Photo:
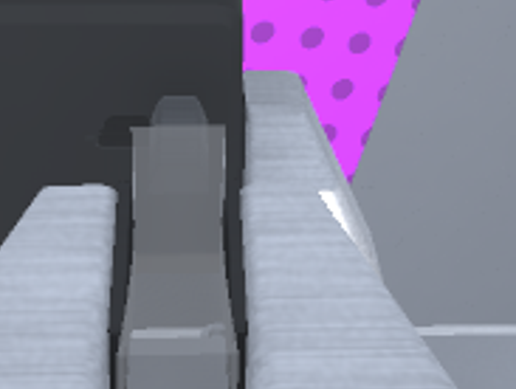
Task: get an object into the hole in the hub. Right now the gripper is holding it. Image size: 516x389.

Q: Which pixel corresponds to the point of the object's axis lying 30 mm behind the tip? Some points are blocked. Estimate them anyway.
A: (177, 365)
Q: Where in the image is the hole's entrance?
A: (128, 132)
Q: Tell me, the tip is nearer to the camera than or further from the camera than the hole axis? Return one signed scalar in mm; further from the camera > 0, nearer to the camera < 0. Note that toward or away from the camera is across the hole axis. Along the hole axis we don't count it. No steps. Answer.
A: -4
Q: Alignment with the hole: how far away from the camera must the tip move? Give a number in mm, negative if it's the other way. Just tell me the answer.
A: 4
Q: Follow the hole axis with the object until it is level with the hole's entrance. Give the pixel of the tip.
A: (178, 101)
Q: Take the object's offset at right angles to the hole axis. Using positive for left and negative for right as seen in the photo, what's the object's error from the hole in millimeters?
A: -5 mm
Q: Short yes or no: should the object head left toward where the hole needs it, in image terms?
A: Yes
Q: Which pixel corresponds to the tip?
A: (178, 108)
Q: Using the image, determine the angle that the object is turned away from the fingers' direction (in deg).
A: 6°
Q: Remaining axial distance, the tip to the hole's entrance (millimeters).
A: 1 mm
